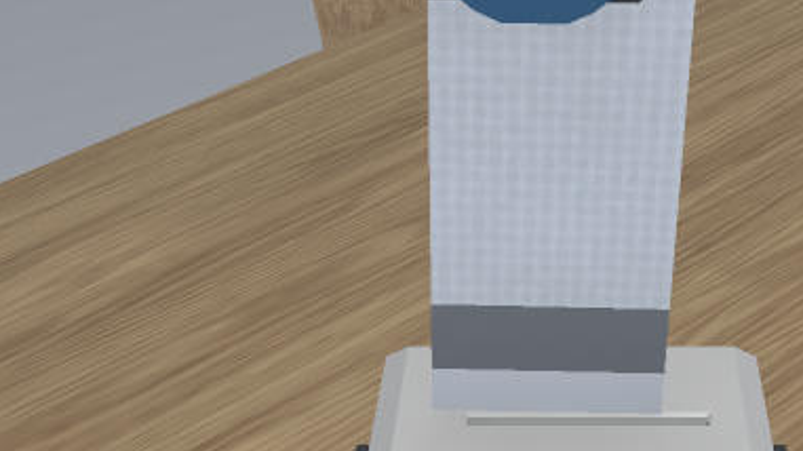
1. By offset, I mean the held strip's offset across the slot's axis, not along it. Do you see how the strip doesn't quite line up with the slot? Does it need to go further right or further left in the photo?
It needs to go further right.

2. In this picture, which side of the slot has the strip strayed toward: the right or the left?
It has strayed toward the left.

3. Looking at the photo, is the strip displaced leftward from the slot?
Yes

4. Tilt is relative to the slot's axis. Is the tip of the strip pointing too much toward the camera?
No

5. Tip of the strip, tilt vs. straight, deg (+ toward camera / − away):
-3.7°

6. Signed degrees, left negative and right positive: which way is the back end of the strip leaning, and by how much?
+2.1°

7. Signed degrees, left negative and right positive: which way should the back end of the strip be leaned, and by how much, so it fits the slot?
-2.1°

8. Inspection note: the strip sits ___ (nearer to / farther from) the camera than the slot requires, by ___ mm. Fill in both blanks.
Farther from, 1 mm
